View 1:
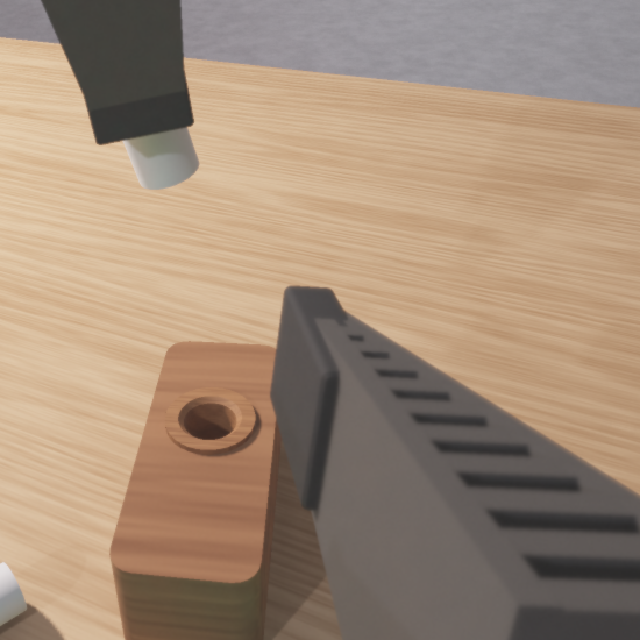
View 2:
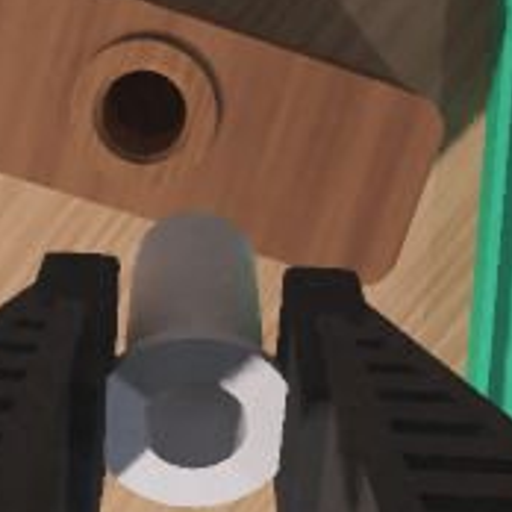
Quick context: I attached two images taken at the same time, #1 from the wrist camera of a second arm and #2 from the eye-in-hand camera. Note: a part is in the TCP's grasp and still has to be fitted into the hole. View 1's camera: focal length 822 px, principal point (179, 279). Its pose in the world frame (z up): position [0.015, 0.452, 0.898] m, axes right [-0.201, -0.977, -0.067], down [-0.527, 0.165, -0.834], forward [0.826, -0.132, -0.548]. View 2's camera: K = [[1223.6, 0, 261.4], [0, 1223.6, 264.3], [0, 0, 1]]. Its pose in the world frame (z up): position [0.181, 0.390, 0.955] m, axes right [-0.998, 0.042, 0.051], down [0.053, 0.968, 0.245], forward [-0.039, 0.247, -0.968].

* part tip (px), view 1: (169, 171)
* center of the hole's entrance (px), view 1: (209, 417)
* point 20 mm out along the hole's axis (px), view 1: (206, 364)
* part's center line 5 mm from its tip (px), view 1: (162, 153)
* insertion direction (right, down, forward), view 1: [0.07, 0.83, 0.55]
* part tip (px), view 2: (194, 266)
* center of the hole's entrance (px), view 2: (143, 113)
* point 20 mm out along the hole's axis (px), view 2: (138, 129)
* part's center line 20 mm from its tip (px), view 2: (194, 359)
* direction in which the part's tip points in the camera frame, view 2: [-0.05, -0.48, 0.88]
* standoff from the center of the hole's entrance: 85.2 mm
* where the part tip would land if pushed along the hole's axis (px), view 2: (195, 152)
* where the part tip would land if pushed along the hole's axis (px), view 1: (191, 443)
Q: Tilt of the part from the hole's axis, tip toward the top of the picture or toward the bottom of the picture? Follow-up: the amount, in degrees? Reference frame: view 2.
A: up, 14°
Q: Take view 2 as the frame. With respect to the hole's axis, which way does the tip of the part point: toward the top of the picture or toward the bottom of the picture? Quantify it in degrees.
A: up, 14°
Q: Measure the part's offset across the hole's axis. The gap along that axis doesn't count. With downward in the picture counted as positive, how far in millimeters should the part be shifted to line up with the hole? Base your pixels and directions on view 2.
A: -7.2 mm
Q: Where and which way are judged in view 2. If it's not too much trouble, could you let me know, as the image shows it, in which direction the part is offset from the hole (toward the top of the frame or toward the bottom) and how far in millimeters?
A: Toward the bottom of the frame, 7.2 mm
